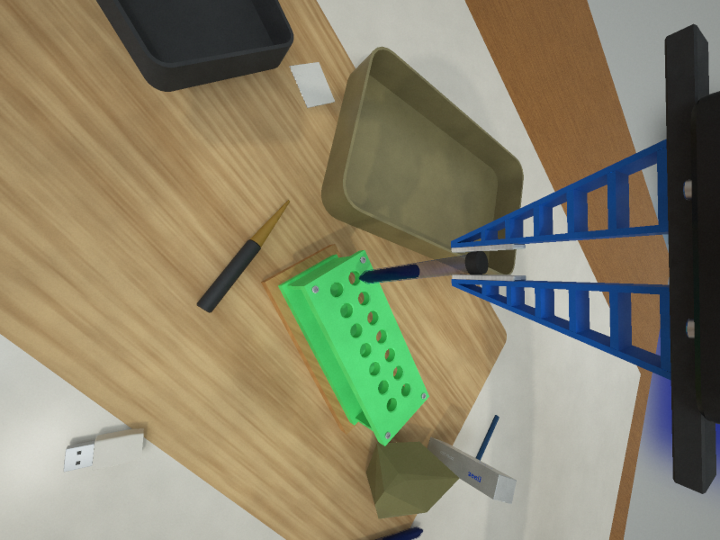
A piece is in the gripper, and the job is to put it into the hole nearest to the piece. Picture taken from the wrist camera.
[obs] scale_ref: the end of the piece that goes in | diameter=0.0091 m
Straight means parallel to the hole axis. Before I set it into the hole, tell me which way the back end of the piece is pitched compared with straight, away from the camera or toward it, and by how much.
Away from the camera by 4.1°
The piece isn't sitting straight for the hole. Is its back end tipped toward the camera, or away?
Away
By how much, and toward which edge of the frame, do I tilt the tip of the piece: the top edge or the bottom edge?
3.7° toward the top edge
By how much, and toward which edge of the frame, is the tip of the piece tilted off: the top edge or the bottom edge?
3.7° toward the bottom edge
